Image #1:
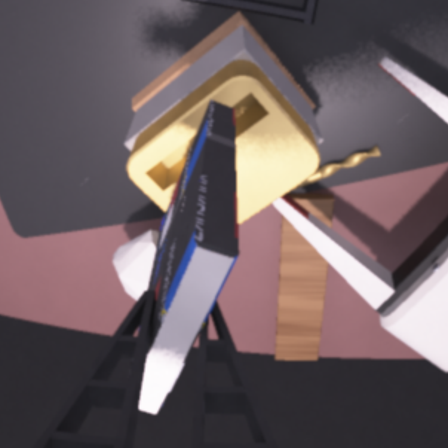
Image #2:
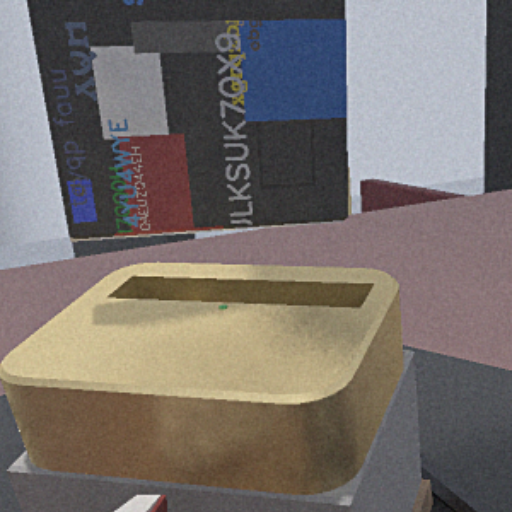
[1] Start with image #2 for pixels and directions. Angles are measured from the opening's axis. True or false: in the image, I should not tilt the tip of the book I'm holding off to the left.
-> True
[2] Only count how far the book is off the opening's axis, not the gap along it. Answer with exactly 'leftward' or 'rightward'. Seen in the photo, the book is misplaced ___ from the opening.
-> leftward
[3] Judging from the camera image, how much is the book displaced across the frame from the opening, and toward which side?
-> 3.3 mm toward the left
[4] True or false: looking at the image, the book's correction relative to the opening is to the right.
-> True
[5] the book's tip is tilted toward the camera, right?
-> yes
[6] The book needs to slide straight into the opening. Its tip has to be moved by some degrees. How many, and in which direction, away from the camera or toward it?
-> 3 degrees, away from the camera.
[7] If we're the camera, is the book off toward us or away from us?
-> away from us
